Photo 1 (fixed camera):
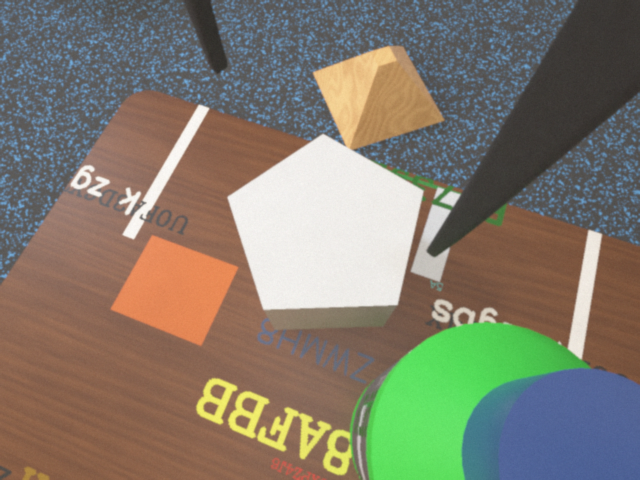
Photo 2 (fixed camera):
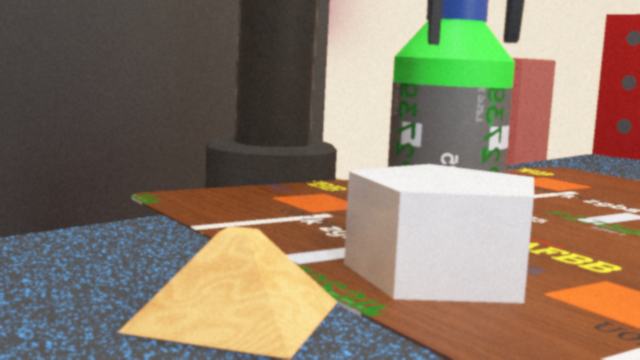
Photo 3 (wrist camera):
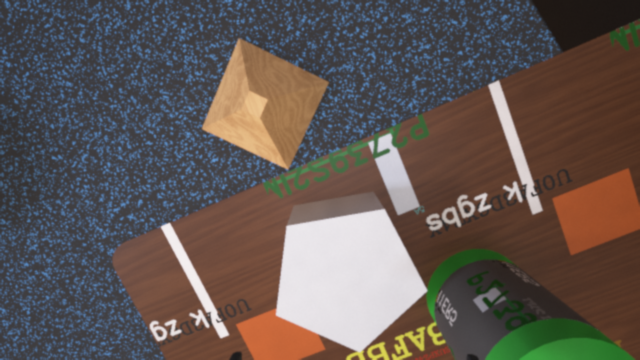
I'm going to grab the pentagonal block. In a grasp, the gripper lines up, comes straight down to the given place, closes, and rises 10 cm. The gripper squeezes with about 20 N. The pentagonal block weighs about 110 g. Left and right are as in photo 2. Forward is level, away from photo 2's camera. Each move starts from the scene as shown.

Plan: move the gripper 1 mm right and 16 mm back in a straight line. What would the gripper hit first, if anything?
Nothing

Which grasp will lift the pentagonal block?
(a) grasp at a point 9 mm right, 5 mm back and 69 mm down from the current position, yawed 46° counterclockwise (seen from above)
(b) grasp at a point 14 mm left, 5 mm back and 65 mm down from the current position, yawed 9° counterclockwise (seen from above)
(b)

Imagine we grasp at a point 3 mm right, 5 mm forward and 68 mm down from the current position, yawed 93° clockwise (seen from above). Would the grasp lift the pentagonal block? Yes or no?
No

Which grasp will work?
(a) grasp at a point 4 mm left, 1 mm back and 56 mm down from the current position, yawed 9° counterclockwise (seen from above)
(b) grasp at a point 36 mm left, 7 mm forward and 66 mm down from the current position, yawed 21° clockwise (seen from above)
(a)

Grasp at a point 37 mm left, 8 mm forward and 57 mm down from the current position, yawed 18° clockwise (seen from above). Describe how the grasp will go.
A finger catches its edge, and pushes it aside.

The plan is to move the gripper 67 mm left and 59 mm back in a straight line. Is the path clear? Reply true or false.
true

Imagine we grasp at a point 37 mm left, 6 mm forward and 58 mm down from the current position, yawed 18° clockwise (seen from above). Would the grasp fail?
Yes

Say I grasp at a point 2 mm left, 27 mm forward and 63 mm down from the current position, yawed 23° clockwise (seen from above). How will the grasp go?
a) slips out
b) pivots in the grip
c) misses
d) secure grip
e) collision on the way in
e

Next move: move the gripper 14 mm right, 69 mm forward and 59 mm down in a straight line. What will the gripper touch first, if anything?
The bottle

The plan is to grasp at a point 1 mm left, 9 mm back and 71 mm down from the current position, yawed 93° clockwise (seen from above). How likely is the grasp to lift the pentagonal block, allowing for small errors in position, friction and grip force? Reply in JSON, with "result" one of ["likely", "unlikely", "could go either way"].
{"result": "likely"}

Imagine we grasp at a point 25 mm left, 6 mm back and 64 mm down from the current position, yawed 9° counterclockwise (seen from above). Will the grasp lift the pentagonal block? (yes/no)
yes

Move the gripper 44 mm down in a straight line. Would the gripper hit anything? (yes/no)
no

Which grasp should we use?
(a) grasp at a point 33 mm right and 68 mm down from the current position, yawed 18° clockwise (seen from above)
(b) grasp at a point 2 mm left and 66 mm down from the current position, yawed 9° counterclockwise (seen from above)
(b)
